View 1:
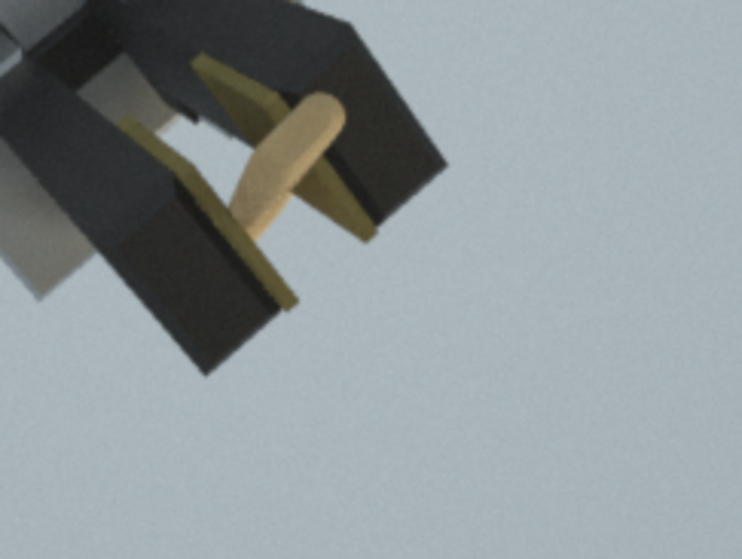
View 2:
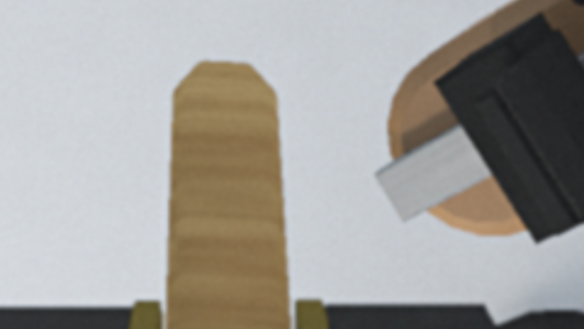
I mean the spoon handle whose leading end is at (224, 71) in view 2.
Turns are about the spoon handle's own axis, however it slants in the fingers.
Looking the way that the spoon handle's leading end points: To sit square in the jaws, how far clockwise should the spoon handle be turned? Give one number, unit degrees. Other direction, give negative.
-5

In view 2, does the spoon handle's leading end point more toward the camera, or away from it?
Away

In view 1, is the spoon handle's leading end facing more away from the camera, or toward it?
Toward
